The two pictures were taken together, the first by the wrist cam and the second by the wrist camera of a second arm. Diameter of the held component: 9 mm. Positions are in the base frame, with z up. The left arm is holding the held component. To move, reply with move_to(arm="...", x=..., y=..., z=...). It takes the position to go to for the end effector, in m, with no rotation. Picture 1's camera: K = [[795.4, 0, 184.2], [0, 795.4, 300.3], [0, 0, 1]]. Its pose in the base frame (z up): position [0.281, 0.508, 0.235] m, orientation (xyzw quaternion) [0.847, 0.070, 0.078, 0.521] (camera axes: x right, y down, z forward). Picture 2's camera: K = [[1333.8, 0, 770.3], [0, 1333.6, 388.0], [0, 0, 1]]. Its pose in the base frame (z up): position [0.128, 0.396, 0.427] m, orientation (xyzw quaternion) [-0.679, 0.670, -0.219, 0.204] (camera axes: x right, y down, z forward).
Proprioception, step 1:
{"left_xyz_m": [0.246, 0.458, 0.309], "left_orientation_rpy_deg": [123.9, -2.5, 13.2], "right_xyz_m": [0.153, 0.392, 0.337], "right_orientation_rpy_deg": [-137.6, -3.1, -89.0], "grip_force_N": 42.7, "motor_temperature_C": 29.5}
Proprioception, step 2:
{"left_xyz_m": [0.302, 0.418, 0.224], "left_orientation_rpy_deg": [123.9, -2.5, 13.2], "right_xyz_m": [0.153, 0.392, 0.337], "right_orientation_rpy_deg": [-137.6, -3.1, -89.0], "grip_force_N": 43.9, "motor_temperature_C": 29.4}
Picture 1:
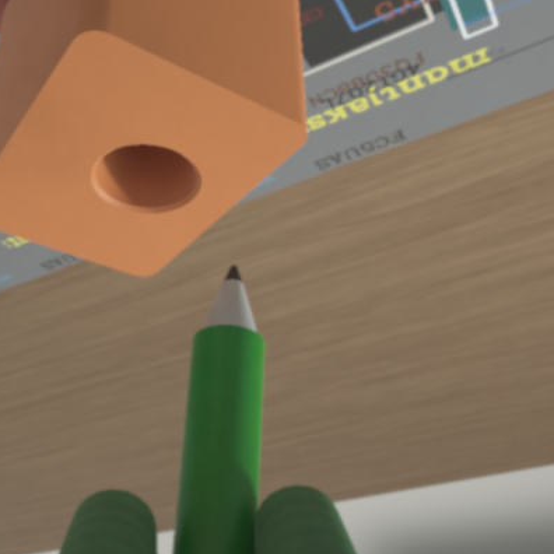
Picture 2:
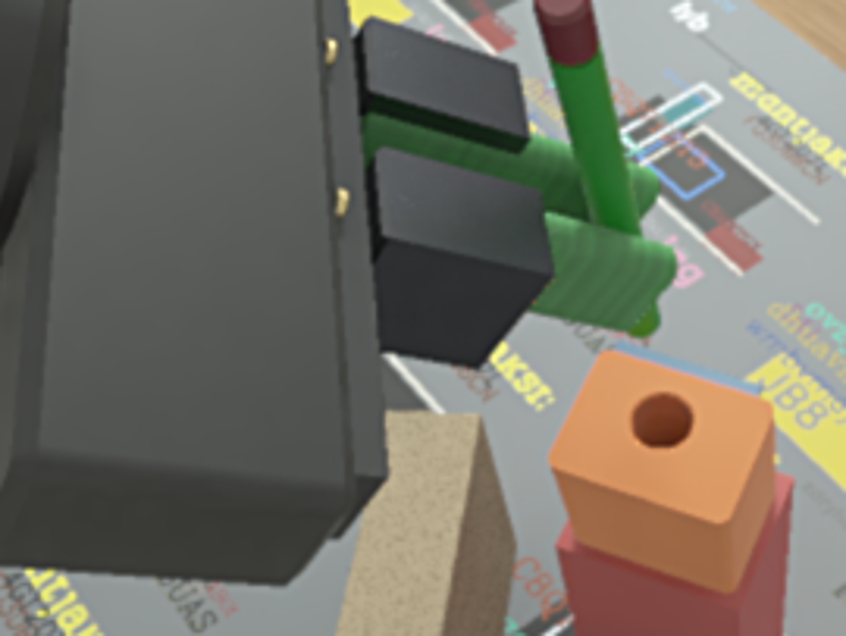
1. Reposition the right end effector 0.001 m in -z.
move_to(arm="right", x=0.153, y=0.392, z=0.336)
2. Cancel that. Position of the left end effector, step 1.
[0.246, 0.458, 0.309]
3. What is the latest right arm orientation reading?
[-137.6, -3.1, -89.0]
